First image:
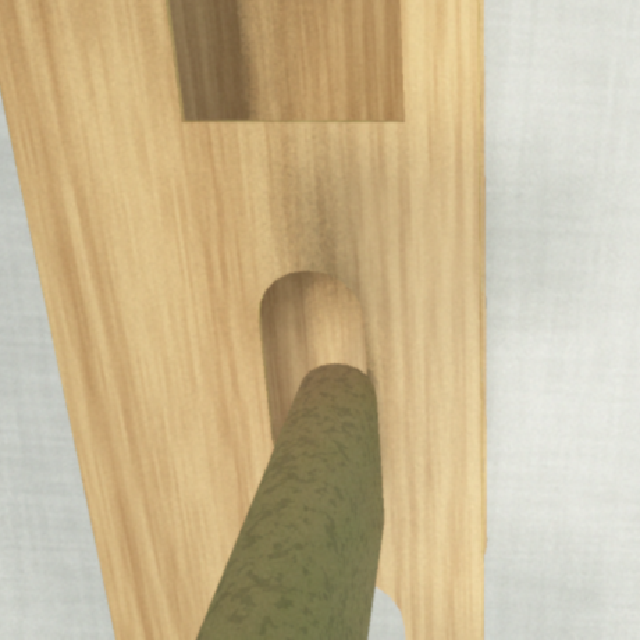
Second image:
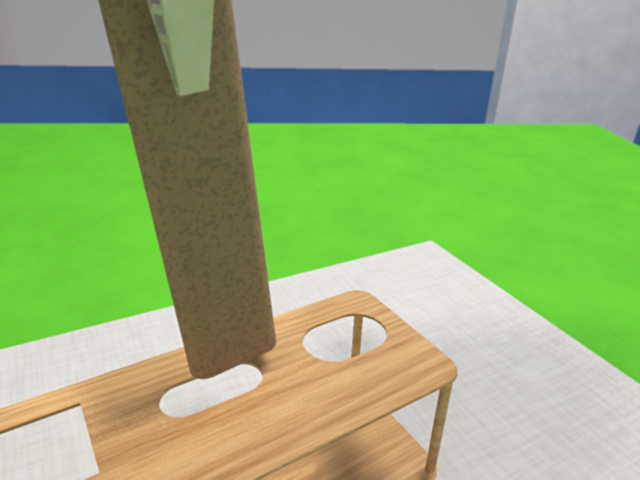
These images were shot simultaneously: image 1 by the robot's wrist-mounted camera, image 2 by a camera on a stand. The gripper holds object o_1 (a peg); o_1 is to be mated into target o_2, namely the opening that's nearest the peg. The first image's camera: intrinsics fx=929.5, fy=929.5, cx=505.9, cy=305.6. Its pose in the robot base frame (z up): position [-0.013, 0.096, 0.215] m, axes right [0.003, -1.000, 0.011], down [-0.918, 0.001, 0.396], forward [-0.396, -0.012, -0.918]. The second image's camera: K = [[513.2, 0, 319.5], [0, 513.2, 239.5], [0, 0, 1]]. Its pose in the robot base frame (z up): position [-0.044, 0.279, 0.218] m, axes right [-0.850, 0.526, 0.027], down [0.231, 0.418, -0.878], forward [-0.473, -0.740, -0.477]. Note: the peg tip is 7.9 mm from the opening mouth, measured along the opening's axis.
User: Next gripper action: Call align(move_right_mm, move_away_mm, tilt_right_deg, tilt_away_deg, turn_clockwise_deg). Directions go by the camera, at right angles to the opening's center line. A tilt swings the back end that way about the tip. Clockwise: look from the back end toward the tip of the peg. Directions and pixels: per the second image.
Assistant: align(-9.8, -8.8, 5, 0, 1)
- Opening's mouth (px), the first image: (316, 380)
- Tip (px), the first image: (342, 460)
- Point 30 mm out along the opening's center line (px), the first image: (281, 473)
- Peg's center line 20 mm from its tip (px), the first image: (326, 521)
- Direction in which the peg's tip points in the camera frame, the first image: [-0.05, -0.32, 0.95]
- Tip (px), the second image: (234, 354)
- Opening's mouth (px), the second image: (212, 387)
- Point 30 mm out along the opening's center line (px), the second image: (206, 328)
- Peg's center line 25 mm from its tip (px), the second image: (225, 305)
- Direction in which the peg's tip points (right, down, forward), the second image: [0.06, 0.87, 0.49]
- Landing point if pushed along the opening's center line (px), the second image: (235, 369)
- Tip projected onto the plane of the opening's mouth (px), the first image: (348, 437)
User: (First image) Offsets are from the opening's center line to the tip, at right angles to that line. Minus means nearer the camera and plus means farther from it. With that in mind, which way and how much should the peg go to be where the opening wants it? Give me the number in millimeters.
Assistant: -9.7 mm
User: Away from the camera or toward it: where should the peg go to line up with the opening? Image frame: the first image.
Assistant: Toward it
